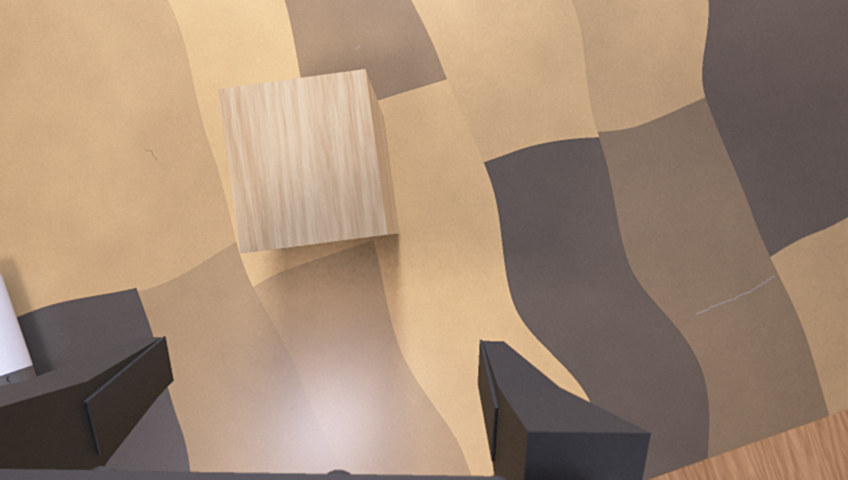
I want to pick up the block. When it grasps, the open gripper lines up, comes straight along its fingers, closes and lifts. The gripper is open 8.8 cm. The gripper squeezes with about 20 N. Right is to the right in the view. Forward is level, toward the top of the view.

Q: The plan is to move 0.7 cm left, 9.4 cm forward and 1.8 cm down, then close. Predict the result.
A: It slips out as the fingers close.
